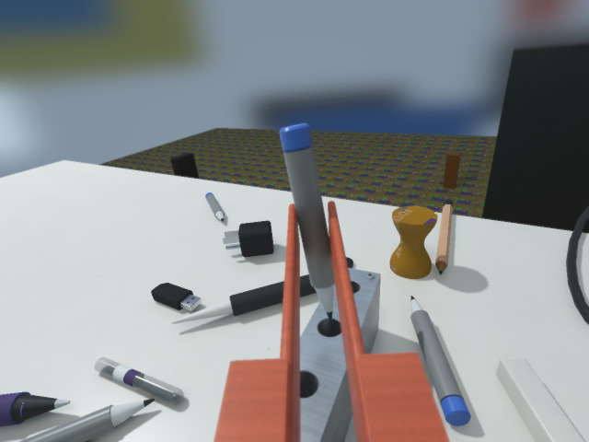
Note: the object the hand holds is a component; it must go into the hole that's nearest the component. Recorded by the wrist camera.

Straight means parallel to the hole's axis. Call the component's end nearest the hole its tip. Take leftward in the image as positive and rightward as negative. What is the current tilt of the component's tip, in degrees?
-7°
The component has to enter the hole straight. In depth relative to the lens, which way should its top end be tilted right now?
Toward the lens
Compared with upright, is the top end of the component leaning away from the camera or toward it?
away
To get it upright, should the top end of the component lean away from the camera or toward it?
toward
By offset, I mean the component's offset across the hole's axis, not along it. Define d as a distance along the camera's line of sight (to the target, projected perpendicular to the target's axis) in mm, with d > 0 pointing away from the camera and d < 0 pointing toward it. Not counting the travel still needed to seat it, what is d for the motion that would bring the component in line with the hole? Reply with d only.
5.6
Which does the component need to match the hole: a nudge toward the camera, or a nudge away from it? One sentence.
It needs a nudge away from the camera.
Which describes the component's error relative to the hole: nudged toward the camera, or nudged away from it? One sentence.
It's nudged toward the camera.
